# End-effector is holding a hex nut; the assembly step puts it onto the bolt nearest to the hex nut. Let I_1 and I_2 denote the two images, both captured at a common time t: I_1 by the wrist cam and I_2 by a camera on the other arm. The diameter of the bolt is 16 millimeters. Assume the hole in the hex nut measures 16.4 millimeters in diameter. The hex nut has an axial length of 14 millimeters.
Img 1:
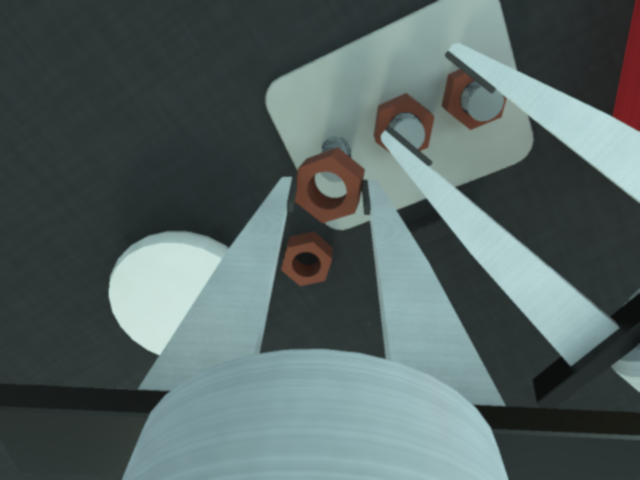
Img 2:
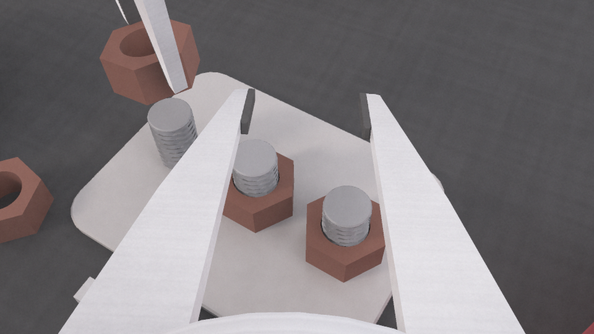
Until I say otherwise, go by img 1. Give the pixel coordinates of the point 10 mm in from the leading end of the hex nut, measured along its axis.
(328, 187)
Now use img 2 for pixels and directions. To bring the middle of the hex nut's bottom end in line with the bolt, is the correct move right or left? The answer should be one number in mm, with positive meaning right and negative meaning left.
0
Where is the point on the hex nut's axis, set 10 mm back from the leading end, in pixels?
(149, 50)
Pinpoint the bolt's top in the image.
(169, 113)
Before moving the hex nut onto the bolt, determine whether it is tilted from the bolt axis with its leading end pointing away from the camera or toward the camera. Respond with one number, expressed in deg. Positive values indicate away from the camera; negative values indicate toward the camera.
-11.0
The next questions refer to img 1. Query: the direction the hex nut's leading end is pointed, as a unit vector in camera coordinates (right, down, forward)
[0.23, -0.44, 0.87]
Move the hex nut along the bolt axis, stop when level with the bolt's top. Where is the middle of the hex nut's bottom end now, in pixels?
(333, 166)
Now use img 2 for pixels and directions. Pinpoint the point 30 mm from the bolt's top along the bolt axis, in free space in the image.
(151, 50)
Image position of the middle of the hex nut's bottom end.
(158, 76)
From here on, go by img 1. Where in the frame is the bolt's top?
(335, 166)
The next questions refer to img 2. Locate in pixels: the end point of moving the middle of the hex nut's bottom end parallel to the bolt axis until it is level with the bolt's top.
(168, 111)
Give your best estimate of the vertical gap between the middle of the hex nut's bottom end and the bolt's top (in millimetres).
18 mm
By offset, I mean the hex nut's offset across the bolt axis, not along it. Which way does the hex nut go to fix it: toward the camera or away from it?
Toward the camera, 1 mm.
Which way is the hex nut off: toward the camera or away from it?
Away from the camera, 1 mm.
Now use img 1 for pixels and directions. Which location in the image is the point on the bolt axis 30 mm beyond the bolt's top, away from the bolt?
(335, 190)
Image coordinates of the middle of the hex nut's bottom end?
(333, 179)
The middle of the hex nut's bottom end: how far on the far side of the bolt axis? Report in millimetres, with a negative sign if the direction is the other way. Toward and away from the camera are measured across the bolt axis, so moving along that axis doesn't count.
0
